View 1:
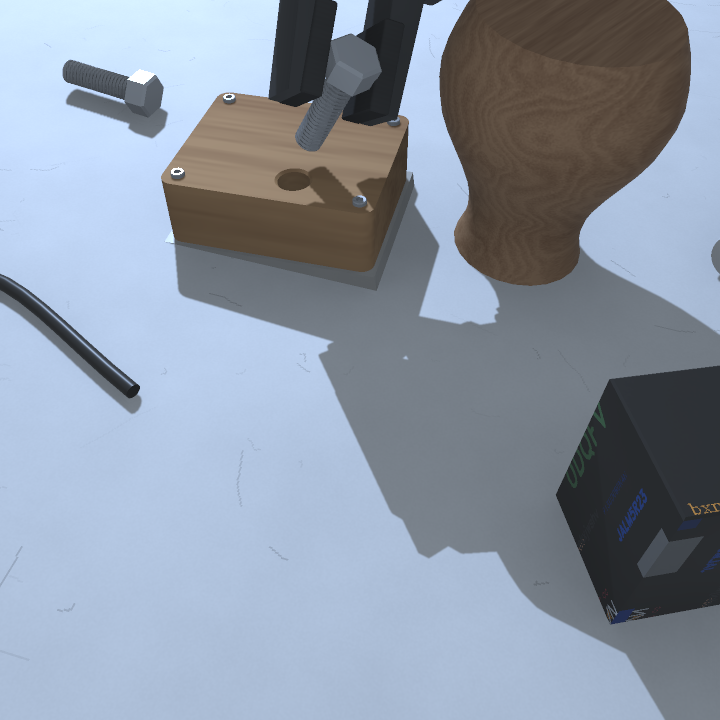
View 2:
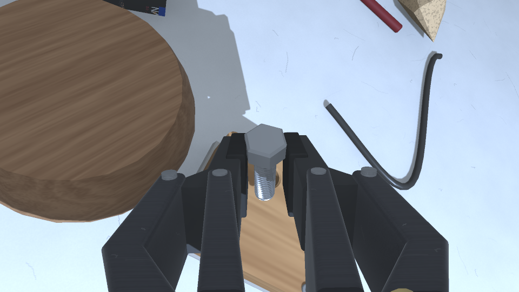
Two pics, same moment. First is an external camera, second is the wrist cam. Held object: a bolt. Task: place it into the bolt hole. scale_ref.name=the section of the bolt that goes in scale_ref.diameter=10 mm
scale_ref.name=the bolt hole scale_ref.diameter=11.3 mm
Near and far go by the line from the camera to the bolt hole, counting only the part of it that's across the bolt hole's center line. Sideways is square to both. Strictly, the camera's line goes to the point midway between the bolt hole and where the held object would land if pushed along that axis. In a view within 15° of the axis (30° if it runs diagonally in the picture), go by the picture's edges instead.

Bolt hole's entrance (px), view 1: (293, 179)
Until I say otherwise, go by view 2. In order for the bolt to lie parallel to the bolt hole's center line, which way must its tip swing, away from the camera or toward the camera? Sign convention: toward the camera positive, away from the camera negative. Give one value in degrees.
10
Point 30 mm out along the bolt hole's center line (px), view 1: (287, 99)
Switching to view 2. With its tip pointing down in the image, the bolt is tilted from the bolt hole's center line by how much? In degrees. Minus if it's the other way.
27
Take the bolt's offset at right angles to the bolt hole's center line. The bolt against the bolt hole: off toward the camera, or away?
toward the camera
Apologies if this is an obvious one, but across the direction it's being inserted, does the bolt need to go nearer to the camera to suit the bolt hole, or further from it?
further
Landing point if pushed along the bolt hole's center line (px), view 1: (309, 159)
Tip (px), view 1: (307, 140)
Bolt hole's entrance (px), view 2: (270, 176)
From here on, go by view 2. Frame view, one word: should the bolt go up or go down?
up
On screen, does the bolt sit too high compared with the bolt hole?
No
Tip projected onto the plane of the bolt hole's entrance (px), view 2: (258, 195)
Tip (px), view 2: (264, 192)
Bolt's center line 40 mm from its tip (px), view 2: (265, 141)
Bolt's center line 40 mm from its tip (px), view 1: (355, 58)
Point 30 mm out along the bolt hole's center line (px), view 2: (297, 160)
